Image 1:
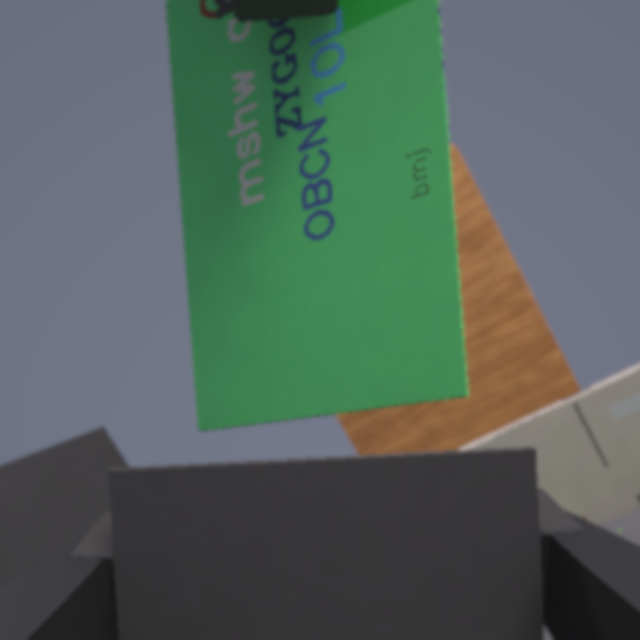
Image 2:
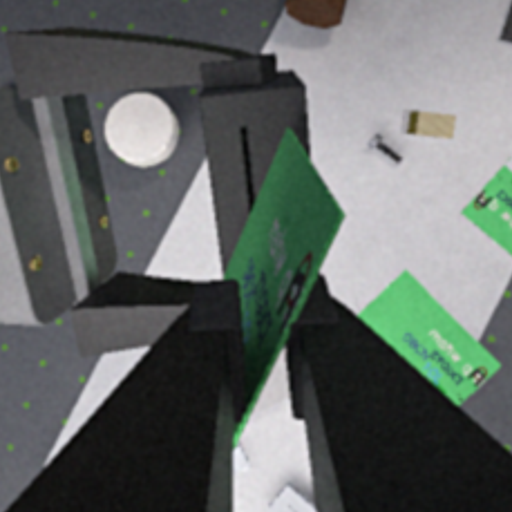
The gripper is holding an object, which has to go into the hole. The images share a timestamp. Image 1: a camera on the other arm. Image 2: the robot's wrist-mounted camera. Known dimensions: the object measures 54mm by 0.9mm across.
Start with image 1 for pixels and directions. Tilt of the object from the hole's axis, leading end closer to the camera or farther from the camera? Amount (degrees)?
closer, 2°
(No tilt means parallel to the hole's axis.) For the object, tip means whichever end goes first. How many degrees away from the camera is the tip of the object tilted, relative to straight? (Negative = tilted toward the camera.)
-2°
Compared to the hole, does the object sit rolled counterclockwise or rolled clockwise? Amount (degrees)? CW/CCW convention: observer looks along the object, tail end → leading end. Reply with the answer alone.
clockwise, 29°
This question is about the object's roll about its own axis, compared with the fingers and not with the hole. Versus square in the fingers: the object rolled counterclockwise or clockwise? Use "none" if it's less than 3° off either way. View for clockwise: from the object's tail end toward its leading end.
clockwise
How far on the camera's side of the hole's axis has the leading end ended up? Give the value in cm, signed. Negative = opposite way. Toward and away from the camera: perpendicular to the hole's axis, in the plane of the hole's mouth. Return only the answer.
0.08
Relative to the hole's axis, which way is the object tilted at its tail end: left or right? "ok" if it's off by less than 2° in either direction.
ok
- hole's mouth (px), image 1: (338, 456)
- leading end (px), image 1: (317, 416)
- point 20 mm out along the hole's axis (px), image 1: (332, 344)
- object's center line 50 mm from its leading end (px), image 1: (295, 135)
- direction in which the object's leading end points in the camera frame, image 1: [0.08, 1.00, 0.00]
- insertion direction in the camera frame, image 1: [0.05, 1.00, 0.03]
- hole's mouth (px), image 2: (253, 220)
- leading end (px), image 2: (250, 217)
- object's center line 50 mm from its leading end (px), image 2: (258, 283)
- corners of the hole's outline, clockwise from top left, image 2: (241, 131), (246, 131), (264, 301), (260, 301)
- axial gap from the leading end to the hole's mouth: 0.72 cm
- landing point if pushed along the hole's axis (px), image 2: (250, 209)
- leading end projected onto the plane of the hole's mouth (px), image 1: (319, 457)
